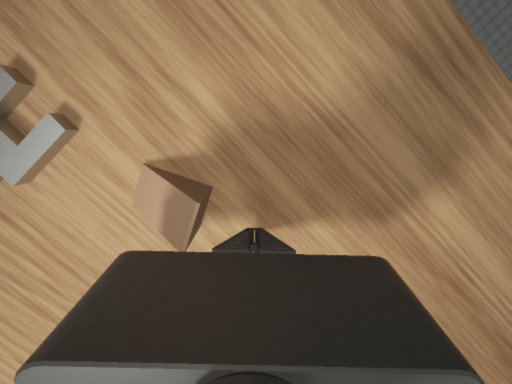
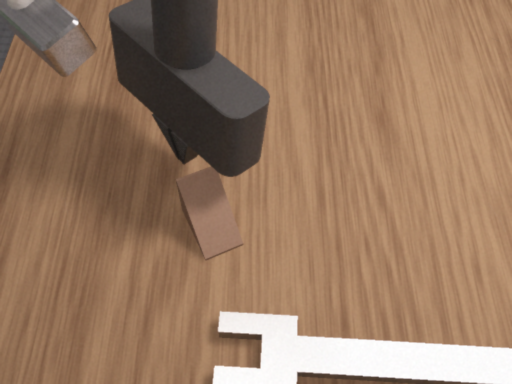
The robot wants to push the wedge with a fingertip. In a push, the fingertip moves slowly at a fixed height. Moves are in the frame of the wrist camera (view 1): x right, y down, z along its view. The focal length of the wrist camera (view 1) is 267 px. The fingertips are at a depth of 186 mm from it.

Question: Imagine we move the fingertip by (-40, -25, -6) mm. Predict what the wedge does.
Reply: It slides, and turns counterclockwise by about 15° (seen from above).

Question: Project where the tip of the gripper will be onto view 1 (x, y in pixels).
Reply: (194, 201)

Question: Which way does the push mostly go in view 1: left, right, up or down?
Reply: left

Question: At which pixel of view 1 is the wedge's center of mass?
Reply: (176, 205)

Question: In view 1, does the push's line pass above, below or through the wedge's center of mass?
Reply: Above it
